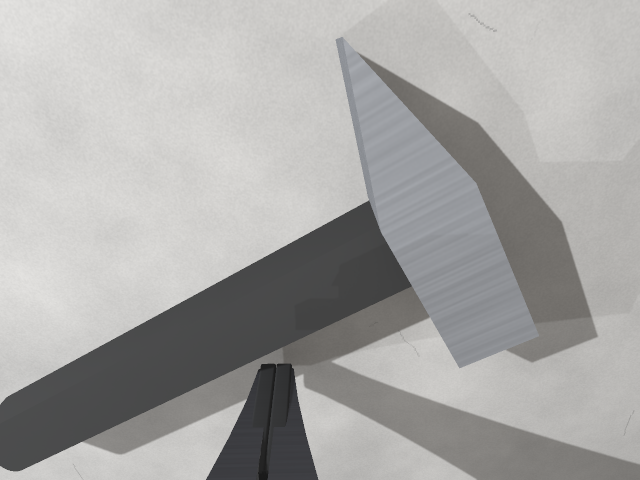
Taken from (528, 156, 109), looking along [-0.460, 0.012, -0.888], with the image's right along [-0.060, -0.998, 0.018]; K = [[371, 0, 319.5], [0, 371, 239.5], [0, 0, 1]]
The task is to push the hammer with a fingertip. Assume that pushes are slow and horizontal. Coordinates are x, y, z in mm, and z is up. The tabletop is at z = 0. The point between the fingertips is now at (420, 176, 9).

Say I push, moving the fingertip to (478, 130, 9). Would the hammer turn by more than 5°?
Yes
